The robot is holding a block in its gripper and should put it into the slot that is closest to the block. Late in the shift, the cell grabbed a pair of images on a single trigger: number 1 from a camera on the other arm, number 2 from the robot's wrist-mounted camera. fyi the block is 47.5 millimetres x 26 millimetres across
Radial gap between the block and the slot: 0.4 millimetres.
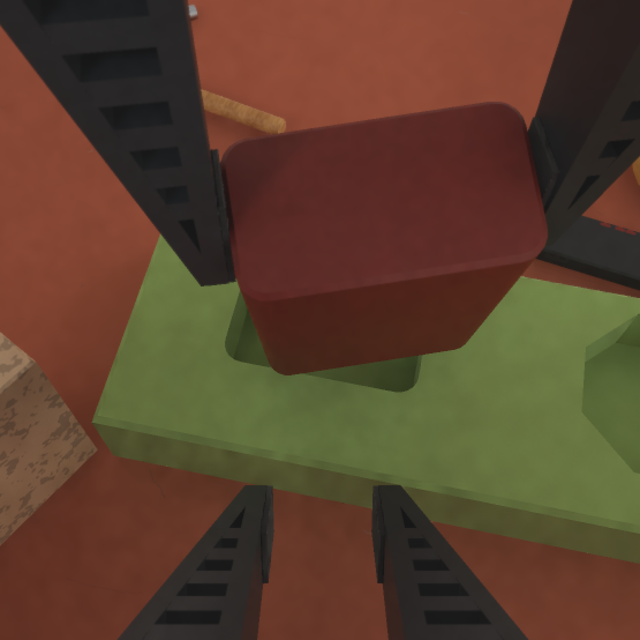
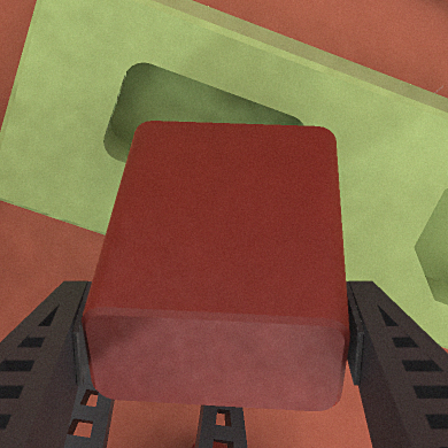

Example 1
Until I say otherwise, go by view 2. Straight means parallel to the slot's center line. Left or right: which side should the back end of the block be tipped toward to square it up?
Right

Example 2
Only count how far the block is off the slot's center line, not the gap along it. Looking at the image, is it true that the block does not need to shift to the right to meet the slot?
Yes

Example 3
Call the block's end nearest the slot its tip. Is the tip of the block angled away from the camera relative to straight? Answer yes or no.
no

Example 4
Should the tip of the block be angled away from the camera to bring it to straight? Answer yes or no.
yes

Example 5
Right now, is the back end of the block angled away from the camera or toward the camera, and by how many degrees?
Away from the camera, 16 degrees

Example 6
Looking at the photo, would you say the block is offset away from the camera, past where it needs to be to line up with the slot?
Yes

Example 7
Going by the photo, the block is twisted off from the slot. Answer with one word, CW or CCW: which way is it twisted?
CCW
